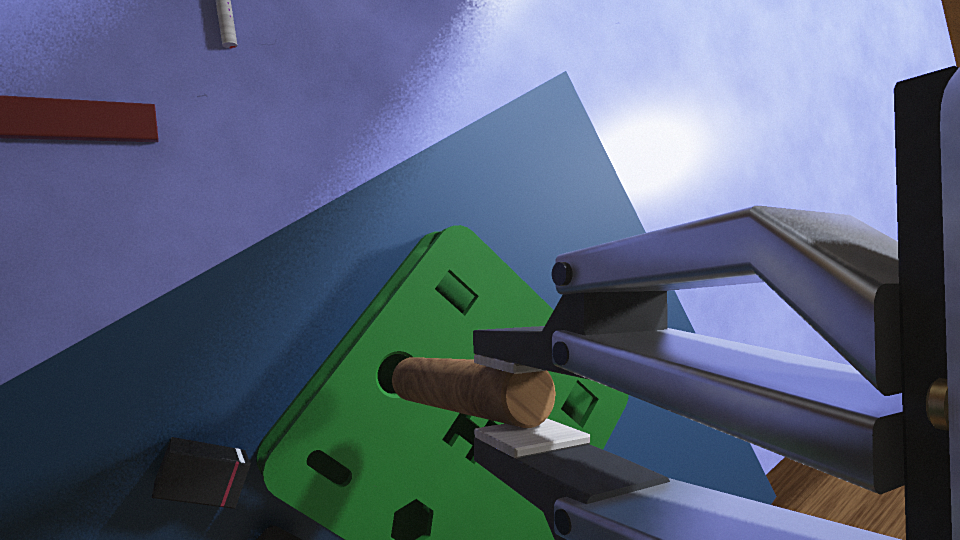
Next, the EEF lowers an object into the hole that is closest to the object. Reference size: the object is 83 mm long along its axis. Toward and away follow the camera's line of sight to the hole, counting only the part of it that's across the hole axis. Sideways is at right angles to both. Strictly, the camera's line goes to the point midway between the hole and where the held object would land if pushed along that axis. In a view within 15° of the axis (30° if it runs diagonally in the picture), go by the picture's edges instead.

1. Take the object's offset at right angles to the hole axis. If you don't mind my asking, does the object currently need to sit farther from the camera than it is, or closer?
farther
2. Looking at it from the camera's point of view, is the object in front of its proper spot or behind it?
front
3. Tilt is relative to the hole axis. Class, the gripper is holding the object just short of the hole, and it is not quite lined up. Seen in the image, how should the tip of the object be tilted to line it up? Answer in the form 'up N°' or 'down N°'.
up 4°
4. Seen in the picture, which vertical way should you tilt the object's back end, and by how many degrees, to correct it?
Down, 4°
